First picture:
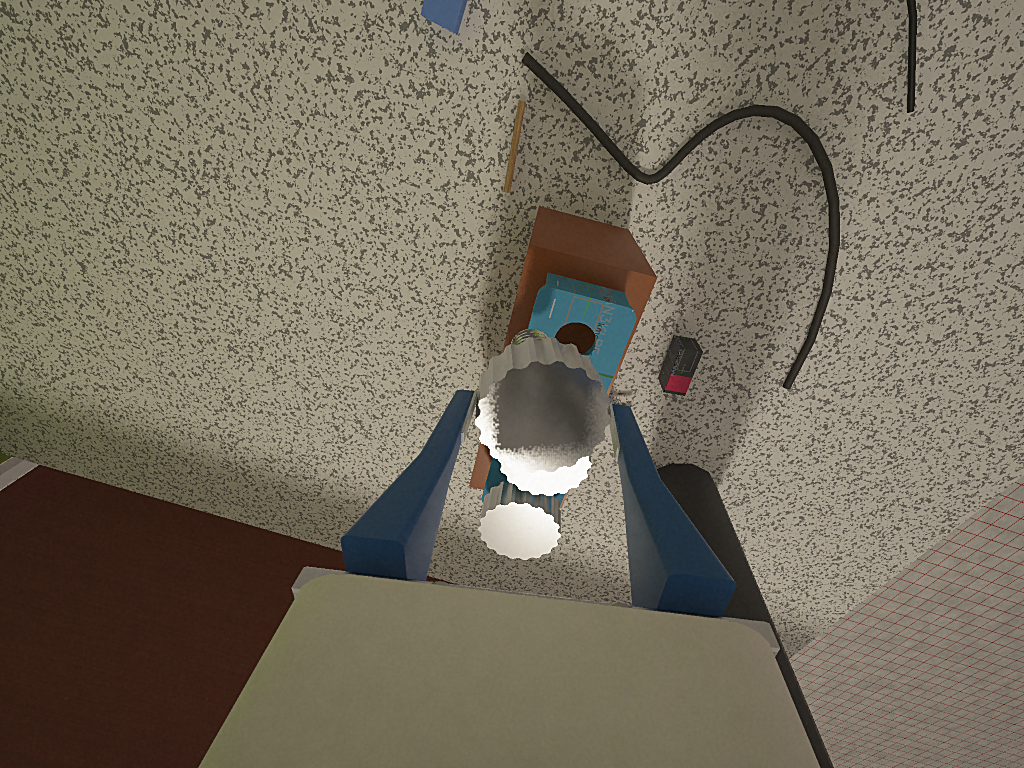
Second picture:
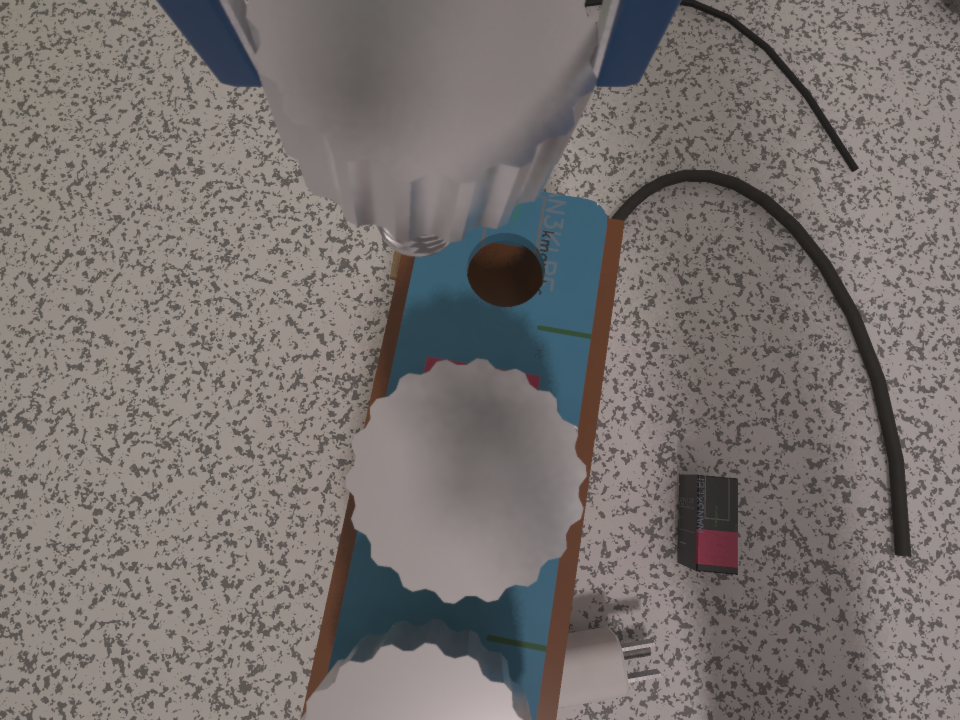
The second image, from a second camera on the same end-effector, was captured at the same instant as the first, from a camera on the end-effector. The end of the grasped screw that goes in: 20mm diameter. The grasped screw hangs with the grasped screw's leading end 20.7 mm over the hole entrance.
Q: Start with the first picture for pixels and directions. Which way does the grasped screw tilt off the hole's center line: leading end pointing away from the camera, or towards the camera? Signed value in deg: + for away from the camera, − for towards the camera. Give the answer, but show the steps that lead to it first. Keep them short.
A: If it were straight, the grasped screw would be seen about 26° from end-on
It's seen about 26° from end-on
Its tail end leans 26 - 26 = 0°
=> 0

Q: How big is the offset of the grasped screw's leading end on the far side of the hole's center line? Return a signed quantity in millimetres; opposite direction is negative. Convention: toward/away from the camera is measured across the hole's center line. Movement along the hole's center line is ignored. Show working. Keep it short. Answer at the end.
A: The first picture: leading end at [530, 347], hole at [574, 341]
The second picture: leading end at [417, 220], hole at [505, 269]
Let g be the gap along the axis, d the offset away from the first picture's camera, and s the offset to the right in the first picture
s ≈ -21.5 mm
In the first picture it looks 1.2 mm out along the axis: 0.43 g + 0.9 d + 0.1 s = 1.2
In the second picture it looks 9.0 mm out along the axis: 0.35 g - 0.92 d + 0.18 s = 9.0
Solving: g = 20.6 mm, d = -6.1 mm
=> -6.1

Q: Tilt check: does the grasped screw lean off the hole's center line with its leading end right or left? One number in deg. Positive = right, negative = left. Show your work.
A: Leading end at [530, 347]
50 mm back along its center line: [540, 405]
If it were straight, that would be at [522, 406]
The difference has a component of 18.4 px right
At about 2.69 px/mm, that's 18.4 / 2.69 = 6.8 mm
Its tail end leans asin(6.8 / 50) = 8° that way, so its leading end points left
=> -8

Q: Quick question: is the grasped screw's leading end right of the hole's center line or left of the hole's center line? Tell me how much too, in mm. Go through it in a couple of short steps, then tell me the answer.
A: Leading end at [530, 347], hole at [574, 341]
Gap along the axis ≈ 20.7 mm
Pushed straight in, it lands at [533, 329]
Its miss has a component of 42.3 px left
Scale that way ≈ 1.97 px/mm
Offset = 42.3 / 1.97 = 21.5 mm
=> left, 21.5 mm
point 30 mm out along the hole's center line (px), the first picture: [576, 369]
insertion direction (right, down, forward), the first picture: [0.10, -0.51, 0.85]
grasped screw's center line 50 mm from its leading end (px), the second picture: [427, 74]
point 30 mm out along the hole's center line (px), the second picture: [511, 221]
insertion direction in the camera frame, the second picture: [0.00, 0.20, 0.98]
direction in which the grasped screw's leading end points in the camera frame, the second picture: [-0.14, 0.21, 0.97]
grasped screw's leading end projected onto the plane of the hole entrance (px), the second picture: [425, 253]

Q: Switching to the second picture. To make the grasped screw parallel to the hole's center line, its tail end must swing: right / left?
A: left

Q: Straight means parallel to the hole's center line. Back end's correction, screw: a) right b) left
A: b
